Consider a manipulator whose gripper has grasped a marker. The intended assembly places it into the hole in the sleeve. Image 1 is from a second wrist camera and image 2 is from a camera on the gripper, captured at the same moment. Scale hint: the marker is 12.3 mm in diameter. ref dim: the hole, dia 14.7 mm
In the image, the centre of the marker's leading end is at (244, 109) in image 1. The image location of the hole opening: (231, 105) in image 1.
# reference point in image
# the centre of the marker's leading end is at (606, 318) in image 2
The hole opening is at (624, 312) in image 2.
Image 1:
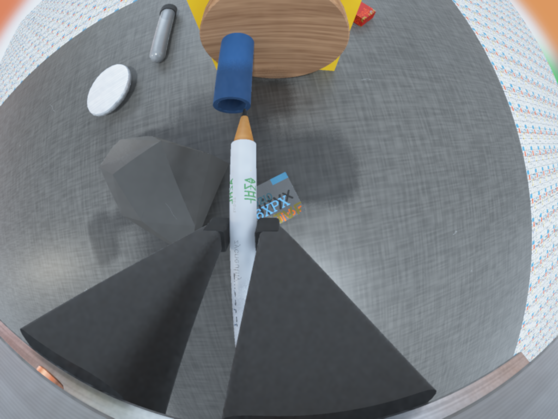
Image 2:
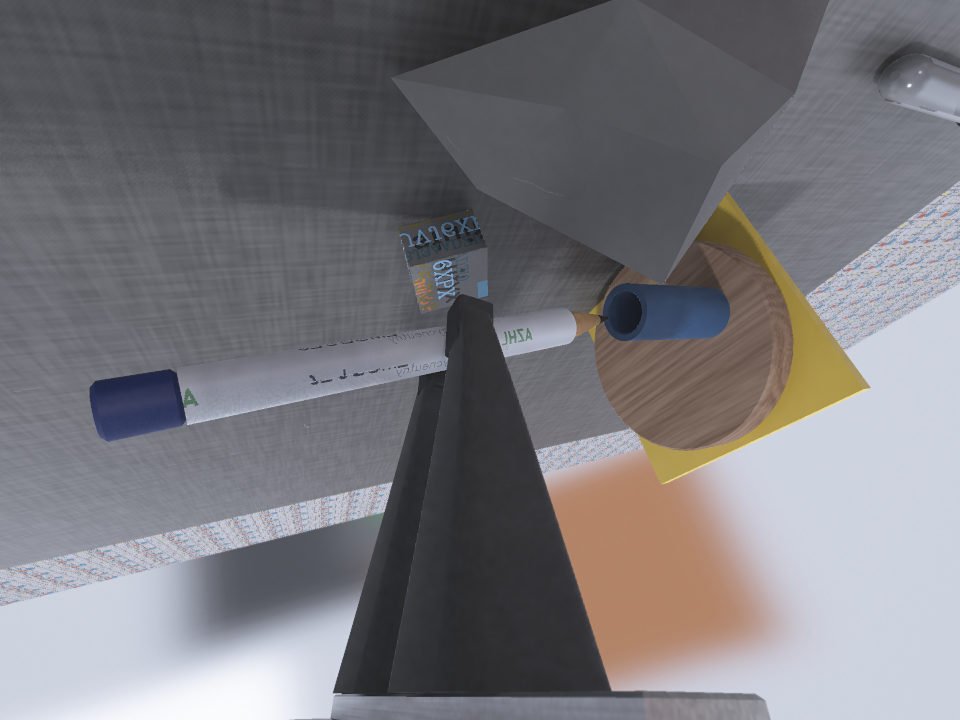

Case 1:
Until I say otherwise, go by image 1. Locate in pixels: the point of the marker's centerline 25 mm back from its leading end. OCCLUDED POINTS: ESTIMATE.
(243, 152)
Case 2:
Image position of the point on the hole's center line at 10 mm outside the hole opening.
(230, 123)
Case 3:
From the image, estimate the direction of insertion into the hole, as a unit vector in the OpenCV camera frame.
[0.00, -1.00, 0.03]
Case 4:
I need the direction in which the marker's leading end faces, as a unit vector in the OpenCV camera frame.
[-0.03, -0.99, 0.16]
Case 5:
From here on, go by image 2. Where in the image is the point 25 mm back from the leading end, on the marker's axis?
(554, 327)
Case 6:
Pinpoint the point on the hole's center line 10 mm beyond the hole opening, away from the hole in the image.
(602, 312)
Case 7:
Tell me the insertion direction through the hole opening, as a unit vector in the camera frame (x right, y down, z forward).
[0.87, -0.04, 0.50]
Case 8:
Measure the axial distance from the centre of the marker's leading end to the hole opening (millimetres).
1.2
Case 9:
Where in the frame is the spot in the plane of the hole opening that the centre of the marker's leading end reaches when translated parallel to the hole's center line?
(609, 318)
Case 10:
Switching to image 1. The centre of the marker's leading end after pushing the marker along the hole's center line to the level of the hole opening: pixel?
(244, 107)
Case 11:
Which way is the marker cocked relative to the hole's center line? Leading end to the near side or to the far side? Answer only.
far side
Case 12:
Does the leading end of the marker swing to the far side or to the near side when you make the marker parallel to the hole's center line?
near side
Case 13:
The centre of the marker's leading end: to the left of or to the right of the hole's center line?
right
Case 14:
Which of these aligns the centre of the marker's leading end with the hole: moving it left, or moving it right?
left
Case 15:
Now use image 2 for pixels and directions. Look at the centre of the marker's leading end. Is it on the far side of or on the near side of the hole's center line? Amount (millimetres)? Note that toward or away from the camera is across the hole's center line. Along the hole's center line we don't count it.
6.7 mm to the far side
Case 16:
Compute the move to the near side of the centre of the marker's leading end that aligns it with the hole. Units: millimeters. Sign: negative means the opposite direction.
+6.7
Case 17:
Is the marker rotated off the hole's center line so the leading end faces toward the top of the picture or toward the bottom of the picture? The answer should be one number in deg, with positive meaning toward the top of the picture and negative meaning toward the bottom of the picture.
+7
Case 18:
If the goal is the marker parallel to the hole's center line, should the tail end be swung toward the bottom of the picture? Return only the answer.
no
